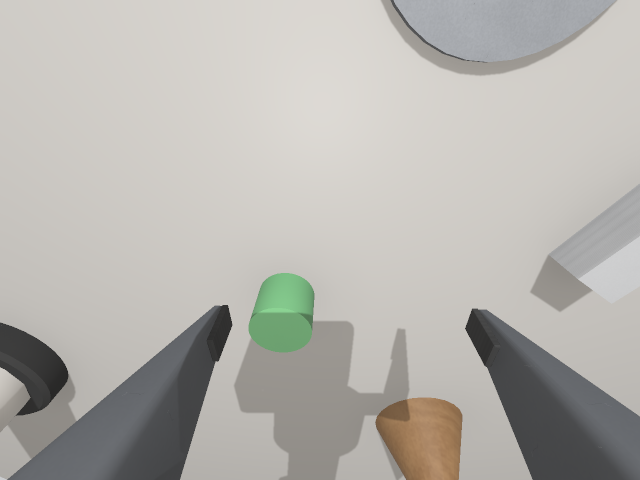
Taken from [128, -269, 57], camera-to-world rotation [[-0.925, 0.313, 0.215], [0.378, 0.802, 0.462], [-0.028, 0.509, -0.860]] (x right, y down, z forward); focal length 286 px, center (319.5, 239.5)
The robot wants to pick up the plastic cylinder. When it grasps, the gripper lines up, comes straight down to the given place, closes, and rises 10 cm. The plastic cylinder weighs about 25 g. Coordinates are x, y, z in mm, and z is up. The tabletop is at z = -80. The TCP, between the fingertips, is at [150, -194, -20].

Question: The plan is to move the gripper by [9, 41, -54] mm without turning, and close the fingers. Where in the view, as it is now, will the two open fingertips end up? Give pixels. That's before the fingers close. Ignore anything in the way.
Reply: [279, 299] and [424, 301]

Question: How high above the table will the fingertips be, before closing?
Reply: 6 mm

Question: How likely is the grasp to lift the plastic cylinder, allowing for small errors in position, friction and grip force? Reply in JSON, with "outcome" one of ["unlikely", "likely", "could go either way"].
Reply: {"outcome": "unlikely"}
